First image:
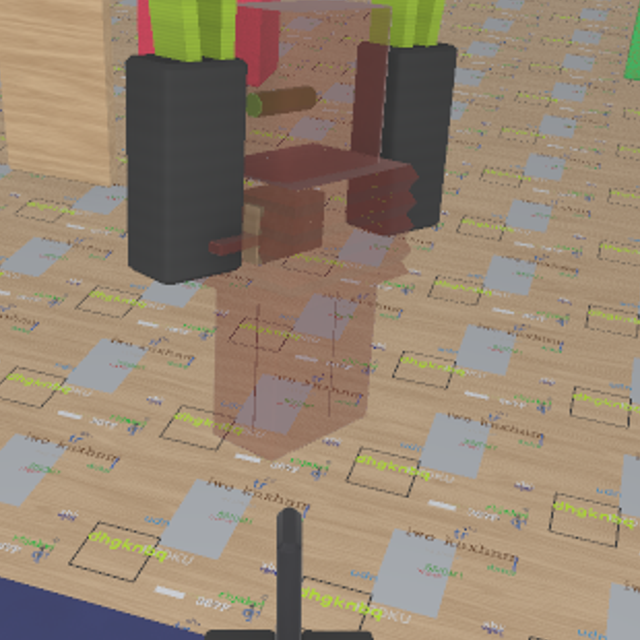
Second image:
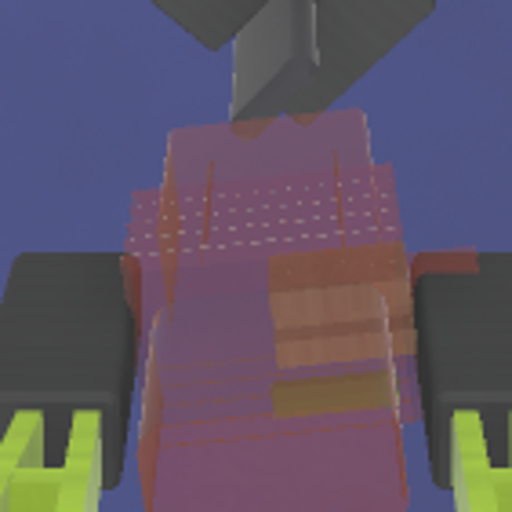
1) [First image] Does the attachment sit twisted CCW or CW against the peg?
It sits twisted 41° CW.

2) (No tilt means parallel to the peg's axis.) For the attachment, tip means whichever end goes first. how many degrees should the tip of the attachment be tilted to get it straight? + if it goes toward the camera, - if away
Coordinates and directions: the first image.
+3°

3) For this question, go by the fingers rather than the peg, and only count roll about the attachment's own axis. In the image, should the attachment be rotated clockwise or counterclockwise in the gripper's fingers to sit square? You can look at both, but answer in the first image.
clockwise

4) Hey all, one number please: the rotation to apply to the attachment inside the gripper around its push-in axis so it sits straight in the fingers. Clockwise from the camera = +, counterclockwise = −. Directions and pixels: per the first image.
7°

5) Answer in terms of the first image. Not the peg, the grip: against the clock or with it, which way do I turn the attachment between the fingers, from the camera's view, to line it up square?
with

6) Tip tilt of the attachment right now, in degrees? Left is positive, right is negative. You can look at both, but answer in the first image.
+2°
